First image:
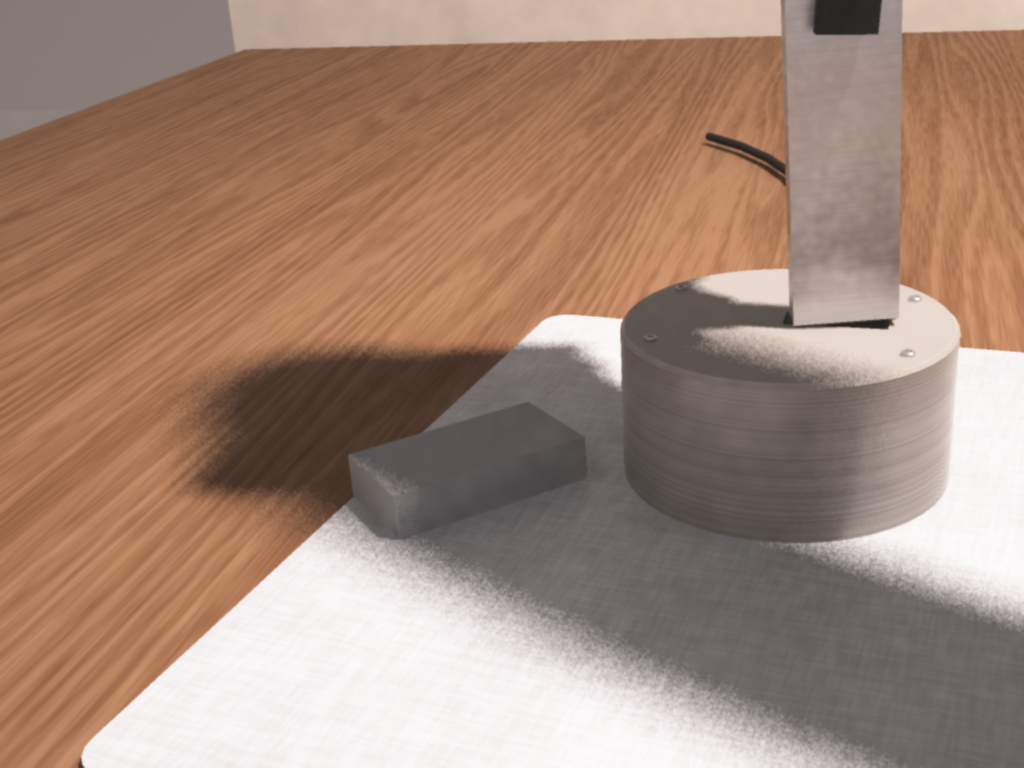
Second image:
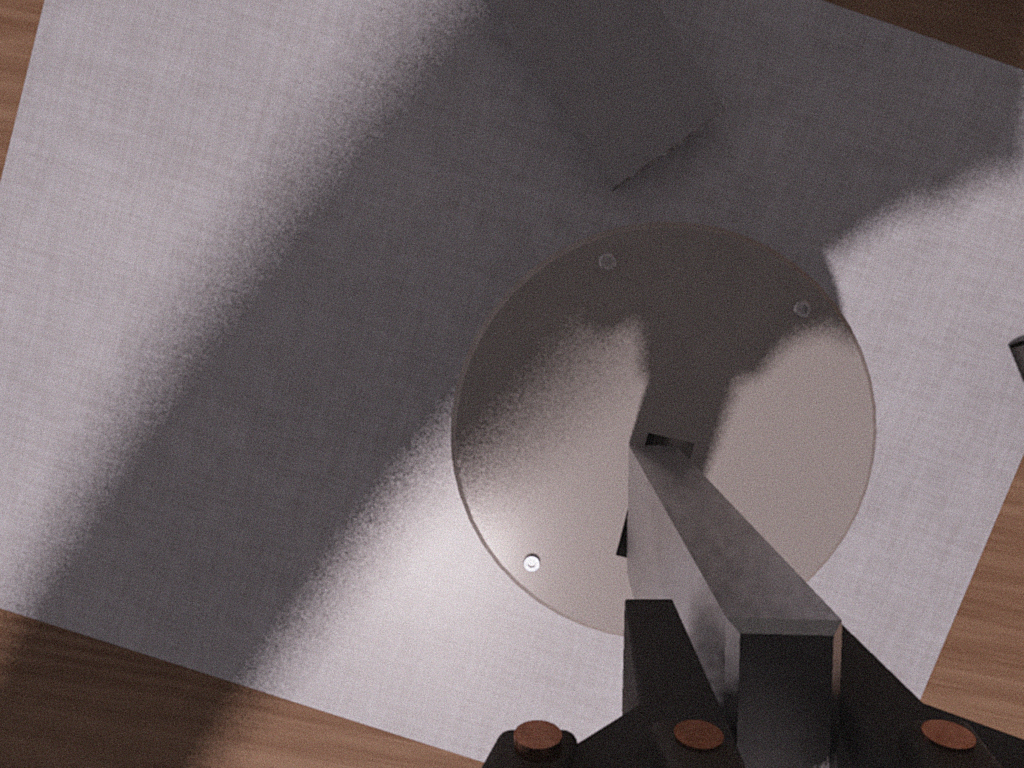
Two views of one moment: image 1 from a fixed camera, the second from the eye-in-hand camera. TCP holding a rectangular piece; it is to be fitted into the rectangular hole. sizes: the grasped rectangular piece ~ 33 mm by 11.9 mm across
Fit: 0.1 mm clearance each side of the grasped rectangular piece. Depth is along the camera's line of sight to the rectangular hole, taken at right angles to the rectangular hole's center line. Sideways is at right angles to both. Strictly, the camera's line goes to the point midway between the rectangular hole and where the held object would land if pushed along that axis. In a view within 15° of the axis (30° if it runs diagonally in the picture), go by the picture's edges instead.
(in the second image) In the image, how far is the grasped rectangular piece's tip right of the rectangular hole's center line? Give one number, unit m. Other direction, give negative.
-0.0019
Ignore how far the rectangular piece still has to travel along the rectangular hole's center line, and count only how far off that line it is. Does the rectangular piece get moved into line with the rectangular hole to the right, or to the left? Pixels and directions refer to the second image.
right
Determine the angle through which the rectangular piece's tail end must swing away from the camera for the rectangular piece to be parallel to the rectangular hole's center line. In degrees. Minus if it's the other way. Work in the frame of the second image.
+4
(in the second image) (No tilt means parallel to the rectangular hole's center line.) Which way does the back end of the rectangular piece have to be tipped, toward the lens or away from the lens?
Away from the lens
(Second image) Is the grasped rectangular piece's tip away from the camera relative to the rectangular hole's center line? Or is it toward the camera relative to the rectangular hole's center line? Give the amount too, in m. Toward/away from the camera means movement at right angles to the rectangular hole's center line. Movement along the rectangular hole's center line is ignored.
away, 0.0012 m
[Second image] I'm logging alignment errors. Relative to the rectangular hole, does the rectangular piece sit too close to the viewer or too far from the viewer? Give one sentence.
It sits too far from the viewer.
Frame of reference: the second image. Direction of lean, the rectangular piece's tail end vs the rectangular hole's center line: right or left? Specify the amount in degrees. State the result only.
left, 1°
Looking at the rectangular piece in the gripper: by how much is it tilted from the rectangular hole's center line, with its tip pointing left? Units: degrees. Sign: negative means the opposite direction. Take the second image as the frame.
-1
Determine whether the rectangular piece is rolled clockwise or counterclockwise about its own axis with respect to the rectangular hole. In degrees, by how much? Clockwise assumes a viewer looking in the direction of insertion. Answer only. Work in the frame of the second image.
counterclockwise, 13°
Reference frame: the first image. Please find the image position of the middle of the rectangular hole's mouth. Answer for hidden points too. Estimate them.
(836, 320)
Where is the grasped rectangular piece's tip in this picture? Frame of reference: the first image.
(843, 318)
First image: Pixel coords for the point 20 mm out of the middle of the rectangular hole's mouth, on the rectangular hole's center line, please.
(838, 261)
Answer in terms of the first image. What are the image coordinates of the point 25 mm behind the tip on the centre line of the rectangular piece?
(842, 245)
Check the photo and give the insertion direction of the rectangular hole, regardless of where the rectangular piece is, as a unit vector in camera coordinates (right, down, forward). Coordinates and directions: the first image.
[0.07, 0.92, 0.39]
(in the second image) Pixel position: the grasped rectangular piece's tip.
(650, 508)
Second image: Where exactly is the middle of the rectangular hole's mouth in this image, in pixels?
(654, 499)
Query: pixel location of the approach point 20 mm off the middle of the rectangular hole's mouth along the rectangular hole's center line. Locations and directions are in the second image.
(668, 523)
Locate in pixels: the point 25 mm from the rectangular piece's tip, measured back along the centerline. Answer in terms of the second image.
(663, 534)
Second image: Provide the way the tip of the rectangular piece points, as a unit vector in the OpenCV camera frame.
[0.06, -0.07, 1.00]
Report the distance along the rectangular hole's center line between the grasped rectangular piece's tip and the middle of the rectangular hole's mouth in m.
0.0011 m
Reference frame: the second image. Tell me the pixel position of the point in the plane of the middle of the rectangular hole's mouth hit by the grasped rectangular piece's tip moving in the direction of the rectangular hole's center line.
(650, 507)
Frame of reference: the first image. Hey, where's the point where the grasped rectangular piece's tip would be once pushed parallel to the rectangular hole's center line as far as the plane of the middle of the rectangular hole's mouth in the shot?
(843, 321)
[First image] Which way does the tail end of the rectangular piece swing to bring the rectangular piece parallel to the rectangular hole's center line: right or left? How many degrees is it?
right, 2°
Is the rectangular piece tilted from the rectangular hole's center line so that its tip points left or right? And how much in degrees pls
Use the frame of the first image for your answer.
right, 2°
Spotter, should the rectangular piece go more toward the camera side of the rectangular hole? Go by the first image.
No
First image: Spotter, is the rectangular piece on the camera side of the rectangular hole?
Yes
